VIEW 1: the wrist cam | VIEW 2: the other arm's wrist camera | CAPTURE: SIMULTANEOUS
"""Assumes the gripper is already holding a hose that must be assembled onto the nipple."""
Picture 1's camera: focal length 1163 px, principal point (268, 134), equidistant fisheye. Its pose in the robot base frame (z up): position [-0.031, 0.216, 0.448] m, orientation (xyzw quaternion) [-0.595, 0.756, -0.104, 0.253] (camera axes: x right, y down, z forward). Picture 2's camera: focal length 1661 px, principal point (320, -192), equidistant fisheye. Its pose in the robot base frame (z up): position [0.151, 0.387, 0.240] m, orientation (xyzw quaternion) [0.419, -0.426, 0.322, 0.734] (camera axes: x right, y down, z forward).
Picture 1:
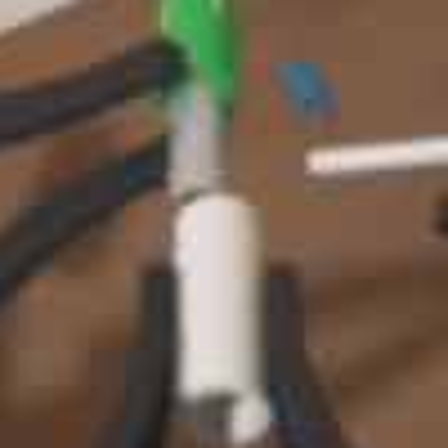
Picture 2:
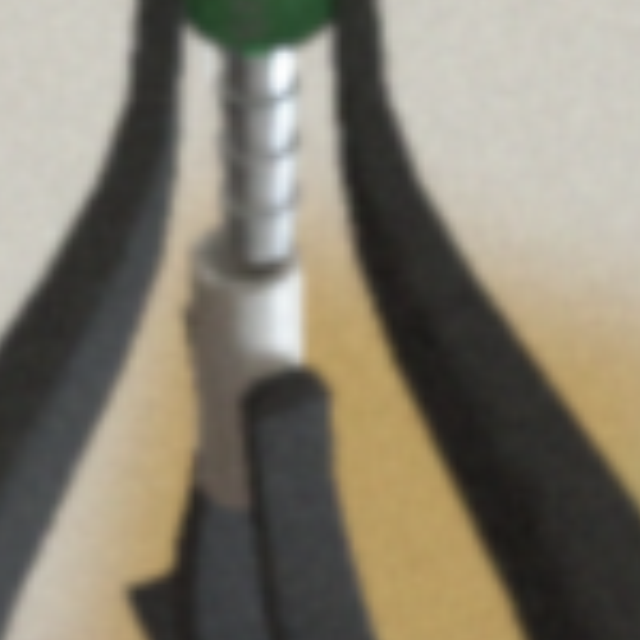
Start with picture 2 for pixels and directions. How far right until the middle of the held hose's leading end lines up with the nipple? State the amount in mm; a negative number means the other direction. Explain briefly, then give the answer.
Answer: Leading end at (244, 254), nipple at (258, 240)
Gap along the axis ≈ 4.5 mm
Pushed straight on, it lands at (243, 223)
Its miss has a component of 14.5 px left
Scale that way ≈ 9.4 px/mm
Offset = 14.5 / 9.4 = 1.5 mm
Answer: 1.5

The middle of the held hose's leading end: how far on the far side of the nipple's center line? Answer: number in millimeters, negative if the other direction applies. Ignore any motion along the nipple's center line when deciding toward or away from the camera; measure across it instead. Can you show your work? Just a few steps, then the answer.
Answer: Picture 2: leading end at (244, 254), nipple at (258, 240)
Picture 1: leading end at (218, 227), nipple at (196, 206)
Let g be the gap along the axis, d the offset away from picture 2's camera, and s the offset to the right in picture 2
s ≈ -1.5 mm
In picture 2 it looks 1.5 mm out along the axis: 0.75 g - 0.66 d = 1.5
In picture 1 it looks 3.3 mm across the axis (right is positive): 0.91 d - 0.42 s = 3.3
Solving: g = 4.6 mm, d = 2.9 mm
Answer: 2.9

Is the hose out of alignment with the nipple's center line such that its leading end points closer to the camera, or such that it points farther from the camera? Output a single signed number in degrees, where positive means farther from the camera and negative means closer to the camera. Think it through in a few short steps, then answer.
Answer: Leading end at (244, 254)
10 mm back along its center line: (245, 320)
If it were straight, that would be at (245, 320)
The difference has a component of 0.2 px closer to the camera
At about 6.09 px/mm, that's 0.2 / 6.09 = 0.0 mm
Its tail end leans asin(0.0 / 10) = 0° that way
Answer: 0
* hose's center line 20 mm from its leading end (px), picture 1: (219, 323)
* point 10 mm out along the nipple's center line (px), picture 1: (196, 250)
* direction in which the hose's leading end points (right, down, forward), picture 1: [-0.04, -0.58, 0.81]
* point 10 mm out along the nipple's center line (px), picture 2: (259, 308)
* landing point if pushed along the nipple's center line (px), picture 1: (218, 207)
